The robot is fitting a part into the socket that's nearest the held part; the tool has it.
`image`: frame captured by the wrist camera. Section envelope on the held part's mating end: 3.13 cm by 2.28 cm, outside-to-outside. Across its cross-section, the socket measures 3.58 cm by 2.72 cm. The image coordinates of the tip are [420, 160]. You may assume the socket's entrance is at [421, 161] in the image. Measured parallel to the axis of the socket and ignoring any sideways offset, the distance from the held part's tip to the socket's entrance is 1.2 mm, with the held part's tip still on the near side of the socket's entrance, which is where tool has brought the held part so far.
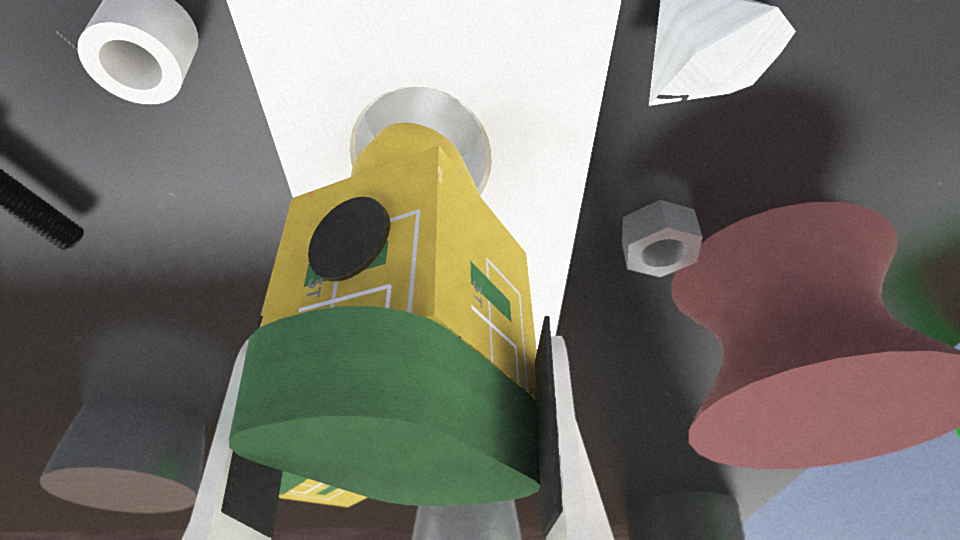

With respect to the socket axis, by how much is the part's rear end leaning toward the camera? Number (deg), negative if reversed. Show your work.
If it were straight, the part would be seen about 43° from end-on
It's seen about 49° from end-on
Its rear end leans 49 - 43 = 6° away from the camera, so its tip points toward the camera
So: -6

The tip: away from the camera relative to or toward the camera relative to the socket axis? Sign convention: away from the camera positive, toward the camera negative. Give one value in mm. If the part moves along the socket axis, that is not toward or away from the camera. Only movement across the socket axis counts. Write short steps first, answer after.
Tip at [420, 160], socket at [421, 161]
Gap along the axis ≈ 1.2 mm
Pushed straight in, it lands at [420, 156]
Its miss has a component of 5.7 px toward the camera
Scale that way ≈ 3.58 px/mm
Offset = 5.7 / 3.58 = 1.6 mm
So: -1.6

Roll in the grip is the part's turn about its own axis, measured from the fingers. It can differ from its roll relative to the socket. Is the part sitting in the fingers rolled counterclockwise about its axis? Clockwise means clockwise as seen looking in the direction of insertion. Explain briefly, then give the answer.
Across its tip, its midline runs from [387, 171] to [455, 147]
Square in the fingers, that would run from [380, 160] to [460, 160]
So it's rolled about 27° counterclockwise
So: yes

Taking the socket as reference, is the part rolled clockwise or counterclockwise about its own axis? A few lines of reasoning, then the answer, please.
Across its tip, its midline runs from [387, 171] to [455, 147]
Matched to the socket, that would run from [380, 160] to [460, 160]
So it's rolled about 27° counterclockwise
So: counterclockwise

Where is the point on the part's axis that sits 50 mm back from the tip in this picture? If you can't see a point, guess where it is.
[407, 394]

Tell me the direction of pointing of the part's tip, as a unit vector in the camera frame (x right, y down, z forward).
[0.00, -0.86, 0.51]

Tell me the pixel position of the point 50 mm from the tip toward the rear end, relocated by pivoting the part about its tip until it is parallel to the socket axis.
[407, 381]

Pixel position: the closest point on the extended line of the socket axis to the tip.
[421, 165]

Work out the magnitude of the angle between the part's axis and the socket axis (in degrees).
6 degrees
